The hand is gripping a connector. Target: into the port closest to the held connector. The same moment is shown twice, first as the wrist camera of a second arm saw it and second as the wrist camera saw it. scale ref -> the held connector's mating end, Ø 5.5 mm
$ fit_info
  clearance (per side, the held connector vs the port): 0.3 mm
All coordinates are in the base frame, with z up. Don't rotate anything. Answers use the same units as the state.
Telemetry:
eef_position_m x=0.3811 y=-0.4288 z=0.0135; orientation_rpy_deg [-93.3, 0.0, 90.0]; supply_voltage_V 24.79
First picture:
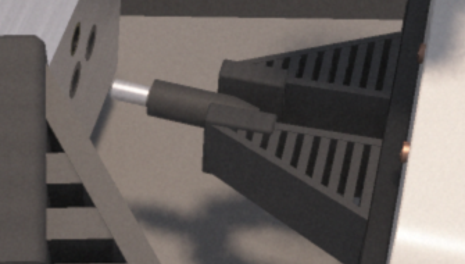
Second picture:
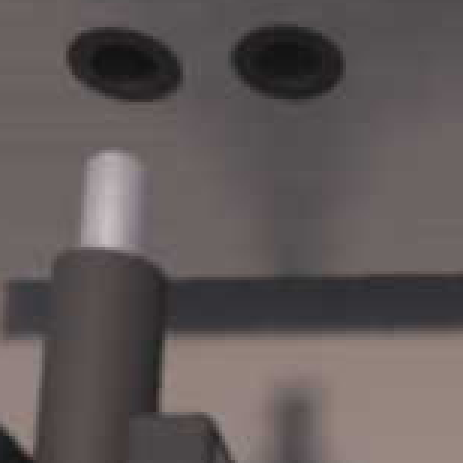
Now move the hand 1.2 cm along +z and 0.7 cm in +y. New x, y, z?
x=0.3811 y=-0.4218 z=0.0255
